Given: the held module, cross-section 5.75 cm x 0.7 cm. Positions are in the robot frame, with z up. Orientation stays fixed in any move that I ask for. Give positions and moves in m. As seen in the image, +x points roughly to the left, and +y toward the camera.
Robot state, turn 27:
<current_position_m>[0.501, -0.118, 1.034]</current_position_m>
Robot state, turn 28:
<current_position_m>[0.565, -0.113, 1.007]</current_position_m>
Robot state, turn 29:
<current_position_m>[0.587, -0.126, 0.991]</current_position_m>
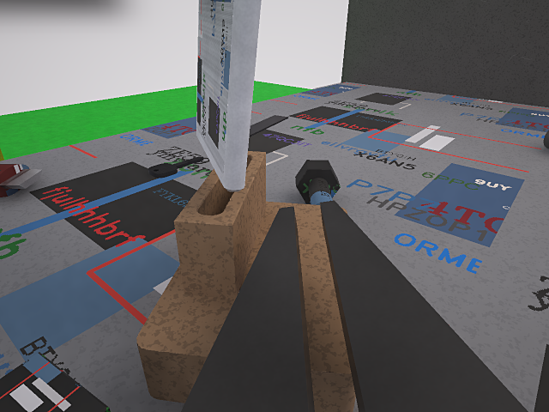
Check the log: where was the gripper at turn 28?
[0.565, -0.113, 1.007]
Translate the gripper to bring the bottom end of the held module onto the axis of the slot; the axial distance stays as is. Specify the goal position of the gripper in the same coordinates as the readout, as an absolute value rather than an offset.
[0.583, -0.128, 0.991]
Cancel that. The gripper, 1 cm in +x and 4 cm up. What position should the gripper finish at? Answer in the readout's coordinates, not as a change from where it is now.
[0.597, -0.126, 1.031]
